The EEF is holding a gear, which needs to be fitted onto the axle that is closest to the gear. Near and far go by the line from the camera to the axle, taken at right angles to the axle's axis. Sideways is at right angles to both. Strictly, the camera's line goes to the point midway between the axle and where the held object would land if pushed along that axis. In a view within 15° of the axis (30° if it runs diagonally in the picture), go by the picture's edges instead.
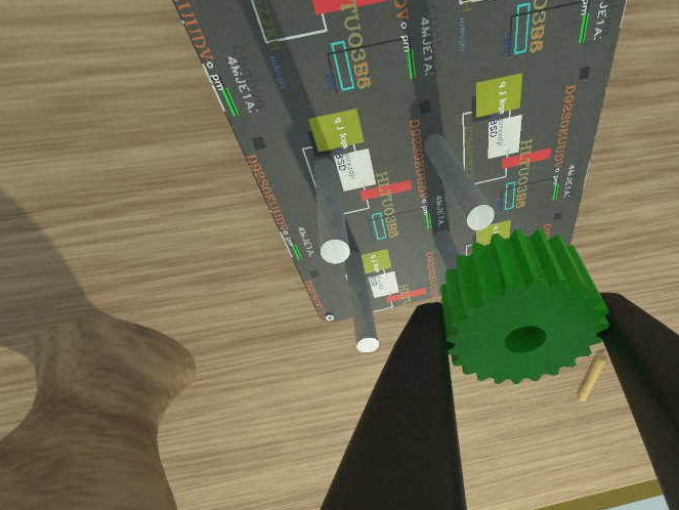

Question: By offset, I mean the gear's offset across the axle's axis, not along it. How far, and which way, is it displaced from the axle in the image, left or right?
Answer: 3.0 mm left

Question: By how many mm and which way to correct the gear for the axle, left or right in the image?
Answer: 3.0 mm right

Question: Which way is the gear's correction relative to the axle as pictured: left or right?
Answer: Right

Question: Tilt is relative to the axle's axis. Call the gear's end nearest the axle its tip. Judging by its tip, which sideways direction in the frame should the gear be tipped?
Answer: Left

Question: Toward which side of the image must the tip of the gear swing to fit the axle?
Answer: Left
